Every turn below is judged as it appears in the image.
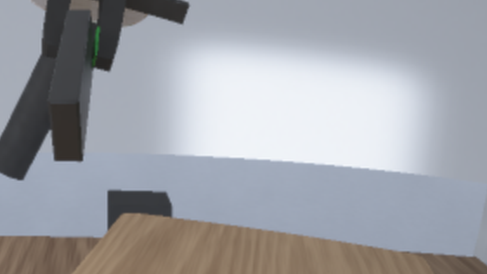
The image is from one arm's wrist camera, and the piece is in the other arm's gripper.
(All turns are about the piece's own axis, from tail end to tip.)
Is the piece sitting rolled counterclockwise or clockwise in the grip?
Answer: Counterclockwise
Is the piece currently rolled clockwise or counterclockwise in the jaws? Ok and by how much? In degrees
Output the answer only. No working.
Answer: 16 deg counterclockwise
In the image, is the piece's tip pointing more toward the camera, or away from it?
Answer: Toward
